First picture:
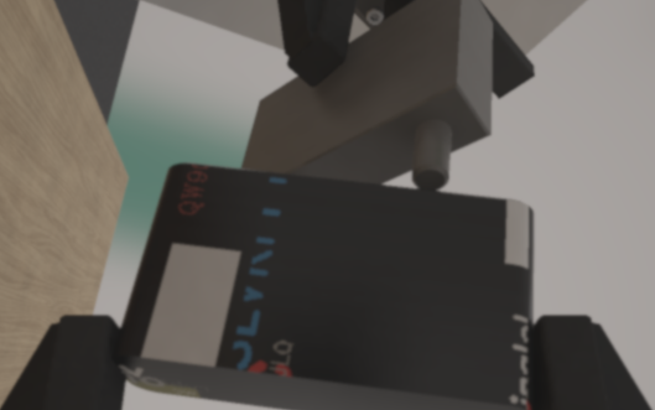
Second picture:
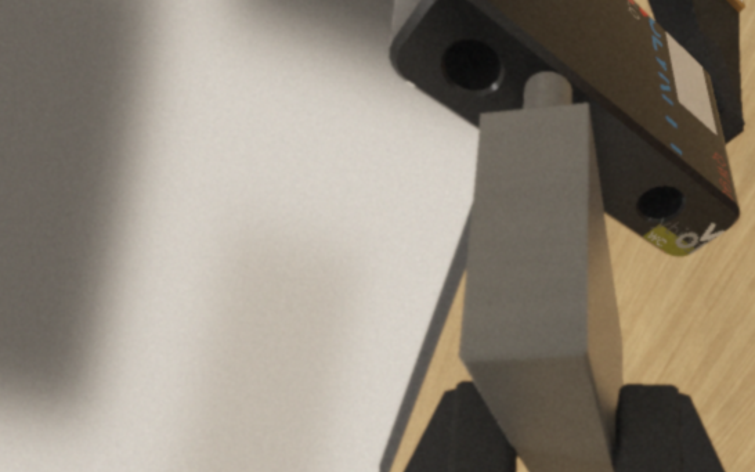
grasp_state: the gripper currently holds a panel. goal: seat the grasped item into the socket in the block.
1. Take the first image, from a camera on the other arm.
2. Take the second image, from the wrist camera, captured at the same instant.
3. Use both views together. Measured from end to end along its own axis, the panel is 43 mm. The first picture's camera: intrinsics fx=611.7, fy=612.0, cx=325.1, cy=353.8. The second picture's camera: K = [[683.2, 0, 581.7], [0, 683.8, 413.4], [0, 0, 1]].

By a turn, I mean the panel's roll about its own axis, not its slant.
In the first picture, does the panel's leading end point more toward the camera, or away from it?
Toward
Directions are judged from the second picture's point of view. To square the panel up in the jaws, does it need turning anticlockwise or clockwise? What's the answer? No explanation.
Clockwise
